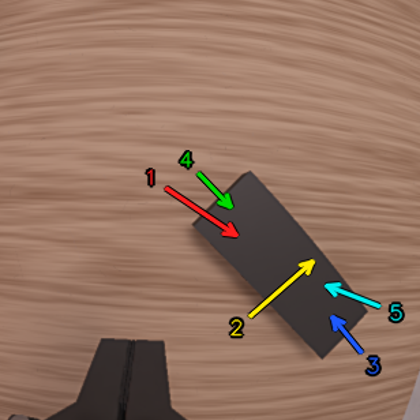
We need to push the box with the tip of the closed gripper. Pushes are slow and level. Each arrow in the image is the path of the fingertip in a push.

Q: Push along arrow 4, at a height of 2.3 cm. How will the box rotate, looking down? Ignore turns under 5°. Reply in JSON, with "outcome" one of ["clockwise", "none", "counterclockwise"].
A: {"outcome": "none"}
